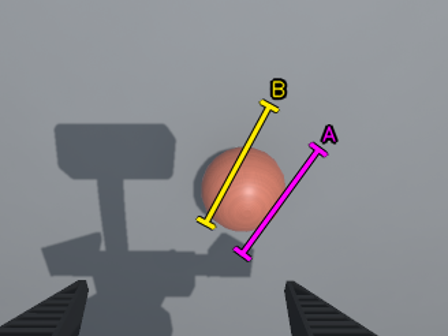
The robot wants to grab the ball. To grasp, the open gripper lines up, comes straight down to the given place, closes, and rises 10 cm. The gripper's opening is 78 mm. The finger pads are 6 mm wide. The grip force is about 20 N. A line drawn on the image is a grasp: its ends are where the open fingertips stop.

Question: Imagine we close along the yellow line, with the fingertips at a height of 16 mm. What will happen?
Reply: It's held firmly, and lifts cleanly.
